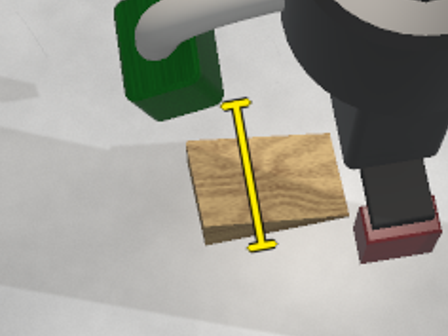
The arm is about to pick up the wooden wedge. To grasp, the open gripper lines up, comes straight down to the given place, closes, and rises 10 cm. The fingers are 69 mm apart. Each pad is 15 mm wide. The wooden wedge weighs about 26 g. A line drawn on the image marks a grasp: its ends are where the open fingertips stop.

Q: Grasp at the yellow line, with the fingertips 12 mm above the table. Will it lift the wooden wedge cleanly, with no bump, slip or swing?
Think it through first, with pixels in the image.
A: Open fingertips: (235, 104) and (262, 245)
Way in: clear.
The fingers overlap it by 10 mm from their tips.
Width at the pads: 40 mm
Once gripped, the pads press on it head-on.
Weight: about 26 g
Center of mass: (248, 186), 1 mm horizontally from the middle of where it's gripped
The pads can hold that.
Answer: Yes.
